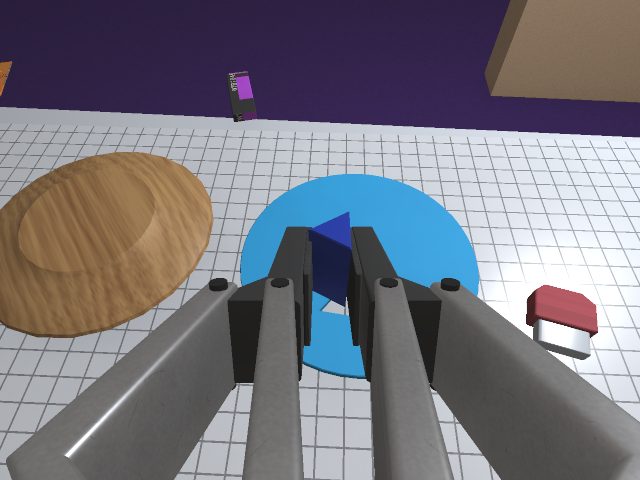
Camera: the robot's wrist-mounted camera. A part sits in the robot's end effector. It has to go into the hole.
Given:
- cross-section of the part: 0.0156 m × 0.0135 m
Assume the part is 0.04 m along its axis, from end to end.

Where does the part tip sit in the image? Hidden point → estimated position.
(333, 290)
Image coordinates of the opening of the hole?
(340, 303)
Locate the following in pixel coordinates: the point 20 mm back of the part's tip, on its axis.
(334, 263)
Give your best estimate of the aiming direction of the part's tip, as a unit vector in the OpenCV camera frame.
[0.00, 0.58, 0.81]
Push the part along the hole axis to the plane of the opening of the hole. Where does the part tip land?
(331, 323)
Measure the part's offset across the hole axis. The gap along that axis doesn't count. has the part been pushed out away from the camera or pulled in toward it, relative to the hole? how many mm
pulled in toward the camera, 10.9 mm
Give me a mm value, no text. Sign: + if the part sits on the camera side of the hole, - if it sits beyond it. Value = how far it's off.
10.9
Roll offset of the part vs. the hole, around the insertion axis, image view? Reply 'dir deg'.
cw 19.6
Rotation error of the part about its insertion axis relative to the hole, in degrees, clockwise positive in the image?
+19.6
